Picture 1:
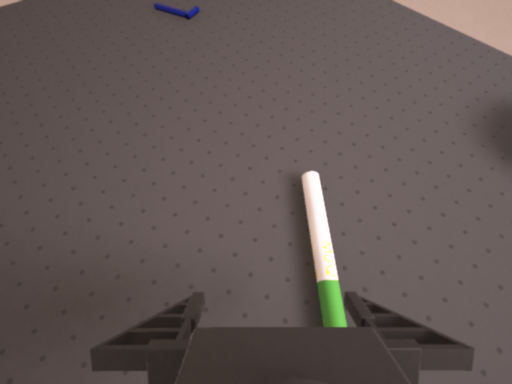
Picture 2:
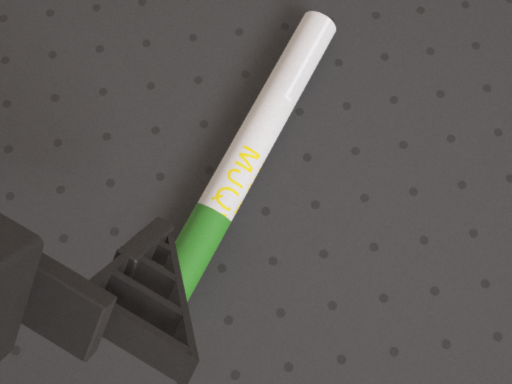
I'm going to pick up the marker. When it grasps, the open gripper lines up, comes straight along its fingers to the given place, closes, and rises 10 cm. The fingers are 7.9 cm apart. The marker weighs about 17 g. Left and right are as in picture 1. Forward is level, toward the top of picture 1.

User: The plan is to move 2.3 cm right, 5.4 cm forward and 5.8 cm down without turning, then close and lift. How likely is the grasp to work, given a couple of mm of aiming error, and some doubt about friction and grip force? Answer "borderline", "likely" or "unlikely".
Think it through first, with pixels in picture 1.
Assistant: Open fingertips: [249, 244] and [342, 244]
Their height above the table: 0.5 cm
Way in: clear.
The fingers overlap it by 1.7 cm from their tips.
Width at the pads: 1.6 cm
Once gripped, the pads press on it head-on.
Weight: about 17 g
Center of mass: [321, 245]
The pads can hold that.
Answer: likely
